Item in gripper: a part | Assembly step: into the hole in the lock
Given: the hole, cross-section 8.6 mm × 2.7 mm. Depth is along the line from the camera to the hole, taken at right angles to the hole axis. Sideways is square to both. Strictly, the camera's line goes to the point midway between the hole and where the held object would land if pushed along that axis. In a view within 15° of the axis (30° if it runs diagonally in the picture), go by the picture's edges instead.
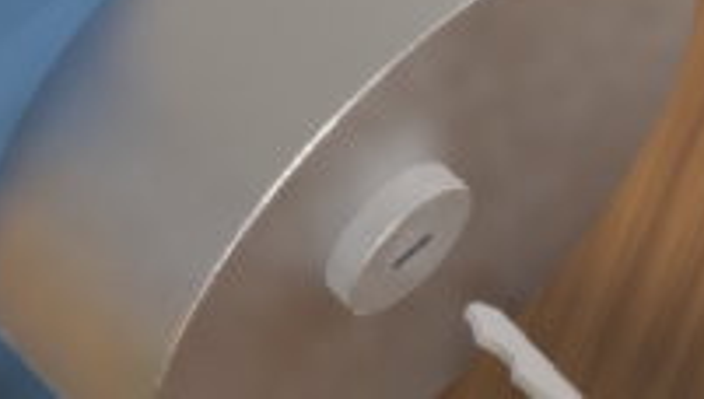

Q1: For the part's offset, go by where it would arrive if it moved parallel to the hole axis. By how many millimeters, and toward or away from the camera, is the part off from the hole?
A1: 33.0 mm away from the camera.
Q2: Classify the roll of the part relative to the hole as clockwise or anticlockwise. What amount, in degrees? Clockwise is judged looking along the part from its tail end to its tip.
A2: Hard to tell from this view: somewhere between 41° clockwise and 5° clockwise. I'd look again from closer, or from another side.
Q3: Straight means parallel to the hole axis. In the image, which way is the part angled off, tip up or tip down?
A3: Tip up
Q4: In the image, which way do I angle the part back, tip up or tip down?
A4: Tip down
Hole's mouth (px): [412, 251]
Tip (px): [470, 308]
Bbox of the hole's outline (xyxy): [393, 231, 431, 271]
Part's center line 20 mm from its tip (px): [544, 387]
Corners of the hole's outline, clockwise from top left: [393, 263], [430, 231], [431, 239], [393, 271]
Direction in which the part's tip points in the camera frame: [-0.66, -0.58, 0.48]
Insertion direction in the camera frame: [-0.71, -0.57, 0.41]
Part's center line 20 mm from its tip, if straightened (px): [550, 384]
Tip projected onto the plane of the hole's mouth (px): [460, 298]
